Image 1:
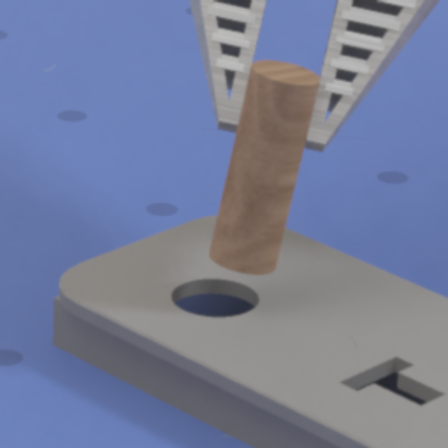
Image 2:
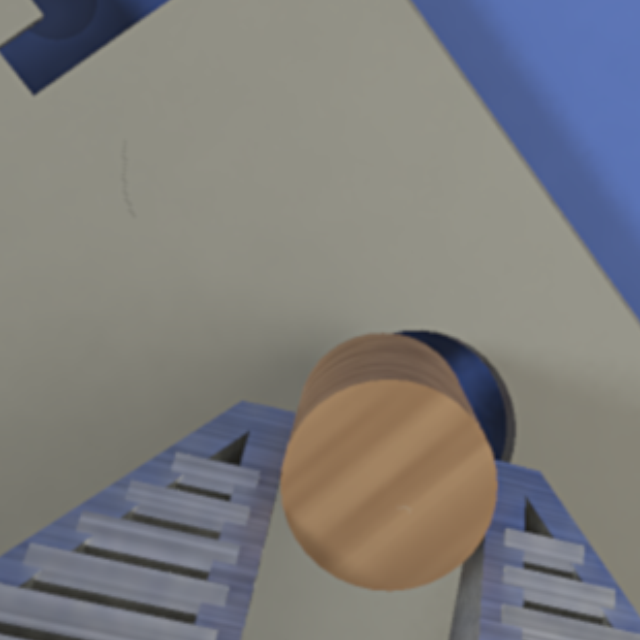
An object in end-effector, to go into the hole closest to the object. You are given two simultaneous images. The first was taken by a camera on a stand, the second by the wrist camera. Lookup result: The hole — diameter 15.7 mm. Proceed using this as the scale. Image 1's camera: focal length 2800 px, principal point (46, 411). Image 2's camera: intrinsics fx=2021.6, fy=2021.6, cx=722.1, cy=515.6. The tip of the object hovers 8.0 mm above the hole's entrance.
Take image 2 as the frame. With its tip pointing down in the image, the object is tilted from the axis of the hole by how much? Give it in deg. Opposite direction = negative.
-2

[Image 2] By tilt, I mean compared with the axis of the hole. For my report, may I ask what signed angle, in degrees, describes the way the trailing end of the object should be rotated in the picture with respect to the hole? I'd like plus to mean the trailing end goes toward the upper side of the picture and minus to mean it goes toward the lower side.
+2°

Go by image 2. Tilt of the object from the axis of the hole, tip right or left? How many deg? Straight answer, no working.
Right, 10 degrees

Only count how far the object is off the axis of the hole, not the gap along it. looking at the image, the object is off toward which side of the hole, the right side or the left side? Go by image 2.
the left side

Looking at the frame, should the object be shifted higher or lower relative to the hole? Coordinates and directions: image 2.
Lower

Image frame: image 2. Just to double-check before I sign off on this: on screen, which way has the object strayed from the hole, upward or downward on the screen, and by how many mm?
Upward, 2 mm
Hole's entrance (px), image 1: (215, 297)
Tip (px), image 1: (242, 260)
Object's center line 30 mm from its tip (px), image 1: (279, 100)
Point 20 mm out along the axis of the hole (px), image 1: (220, 194)
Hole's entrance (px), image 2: (418, 430)
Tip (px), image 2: (383, 415)
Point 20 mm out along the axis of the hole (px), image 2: (476, 452)
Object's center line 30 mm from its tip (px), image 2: (388, 473)
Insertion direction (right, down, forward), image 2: [-0.34, -0.12, 0.93]
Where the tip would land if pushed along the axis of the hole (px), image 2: (363, 408)
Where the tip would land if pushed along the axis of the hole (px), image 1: (240, 301)

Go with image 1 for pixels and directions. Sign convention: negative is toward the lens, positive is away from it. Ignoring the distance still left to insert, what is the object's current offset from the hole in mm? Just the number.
-1

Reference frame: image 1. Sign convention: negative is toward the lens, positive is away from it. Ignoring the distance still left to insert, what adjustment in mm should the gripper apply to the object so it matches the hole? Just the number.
1
